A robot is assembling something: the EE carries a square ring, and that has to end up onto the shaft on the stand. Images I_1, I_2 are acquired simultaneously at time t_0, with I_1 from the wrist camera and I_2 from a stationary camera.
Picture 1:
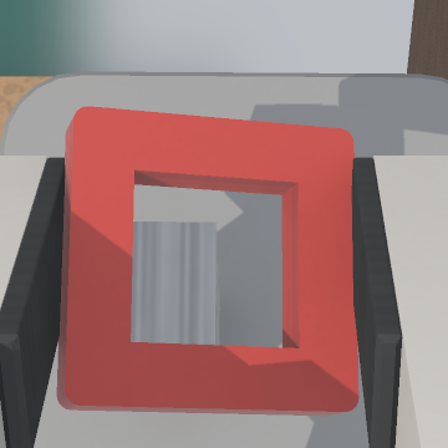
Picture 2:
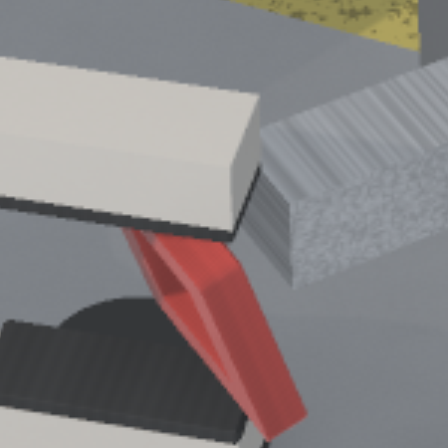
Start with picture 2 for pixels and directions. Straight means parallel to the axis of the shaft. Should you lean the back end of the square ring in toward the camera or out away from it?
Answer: toward
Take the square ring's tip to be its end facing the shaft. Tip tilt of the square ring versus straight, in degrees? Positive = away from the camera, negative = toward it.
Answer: -11°
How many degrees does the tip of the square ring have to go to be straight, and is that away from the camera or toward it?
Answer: 11°, away from the camera
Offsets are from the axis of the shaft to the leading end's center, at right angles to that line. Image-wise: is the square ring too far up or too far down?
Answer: Too far down
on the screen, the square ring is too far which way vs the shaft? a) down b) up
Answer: a
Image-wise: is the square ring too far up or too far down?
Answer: Too far down
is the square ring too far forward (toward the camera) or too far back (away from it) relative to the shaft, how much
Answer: too far back, 3.4 mm
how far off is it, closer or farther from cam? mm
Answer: farther, 3.4 mm
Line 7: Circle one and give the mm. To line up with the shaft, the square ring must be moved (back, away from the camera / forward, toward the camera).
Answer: Forward, toward the camera, 3.4 mm
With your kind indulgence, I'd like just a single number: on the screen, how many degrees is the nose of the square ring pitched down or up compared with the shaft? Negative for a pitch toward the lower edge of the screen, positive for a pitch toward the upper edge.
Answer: +11°
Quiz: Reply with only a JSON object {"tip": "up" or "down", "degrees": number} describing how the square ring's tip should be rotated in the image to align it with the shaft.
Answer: {"tip": "down", "degrees": 11}
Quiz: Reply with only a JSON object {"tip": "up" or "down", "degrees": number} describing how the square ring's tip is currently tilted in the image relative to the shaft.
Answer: {"tip": "up", "degrees": 11}
